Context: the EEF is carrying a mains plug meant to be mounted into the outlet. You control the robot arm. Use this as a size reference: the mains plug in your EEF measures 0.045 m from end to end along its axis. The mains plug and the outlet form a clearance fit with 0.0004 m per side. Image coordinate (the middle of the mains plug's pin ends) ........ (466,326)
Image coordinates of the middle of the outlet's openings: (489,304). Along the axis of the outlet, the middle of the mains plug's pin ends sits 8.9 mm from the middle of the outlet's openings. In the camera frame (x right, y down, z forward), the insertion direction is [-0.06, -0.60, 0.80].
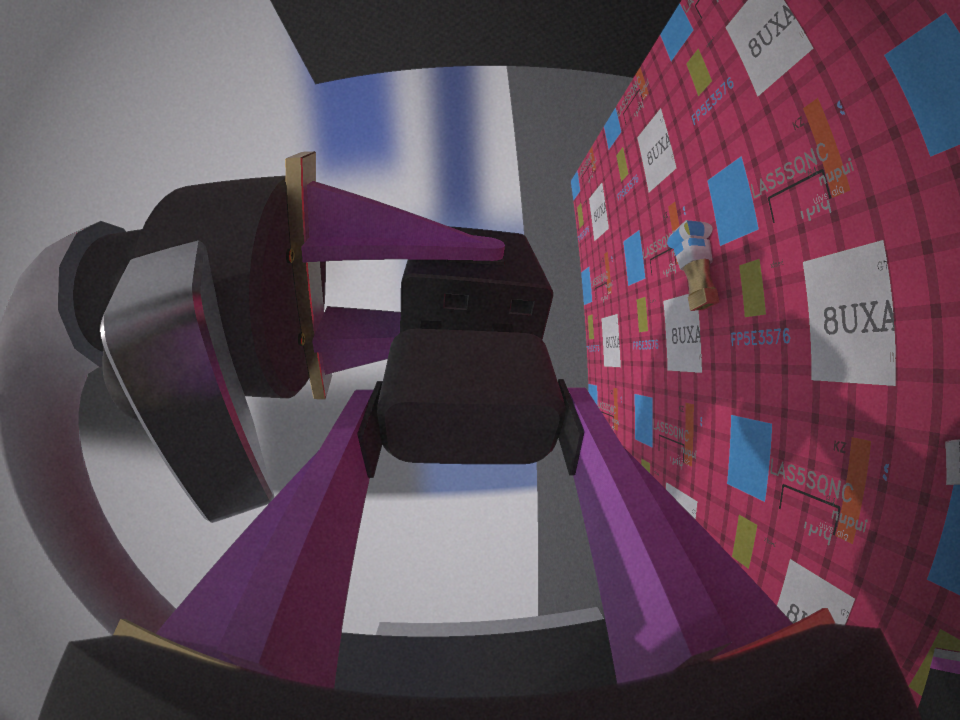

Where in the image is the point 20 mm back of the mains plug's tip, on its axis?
(468,366)
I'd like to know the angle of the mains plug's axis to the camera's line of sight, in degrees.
32
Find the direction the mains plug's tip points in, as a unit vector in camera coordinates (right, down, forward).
[-0.05, -0.61, 0.79]
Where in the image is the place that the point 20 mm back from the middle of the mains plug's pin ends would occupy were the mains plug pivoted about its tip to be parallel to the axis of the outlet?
(468,366)
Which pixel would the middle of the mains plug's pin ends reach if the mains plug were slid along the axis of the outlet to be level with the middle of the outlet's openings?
(465,312)
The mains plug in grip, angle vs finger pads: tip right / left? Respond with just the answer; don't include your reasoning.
Left
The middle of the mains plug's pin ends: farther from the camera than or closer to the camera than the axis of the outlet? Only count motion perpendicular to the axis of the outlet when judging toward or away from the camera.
Farther
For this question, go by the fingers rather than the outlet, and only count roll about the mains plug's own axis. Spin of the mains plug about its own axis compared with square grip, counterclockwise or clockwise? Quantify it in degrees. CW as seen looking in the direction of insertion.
4° clockwise
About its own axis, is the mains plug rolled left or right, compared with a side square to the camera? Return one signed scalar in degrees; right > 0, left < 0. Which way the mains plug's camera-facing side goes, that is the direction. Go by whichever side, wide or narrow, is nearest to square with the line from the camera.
6
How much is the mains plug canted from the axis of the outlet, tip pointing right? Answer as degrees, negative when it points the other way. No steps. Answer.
0
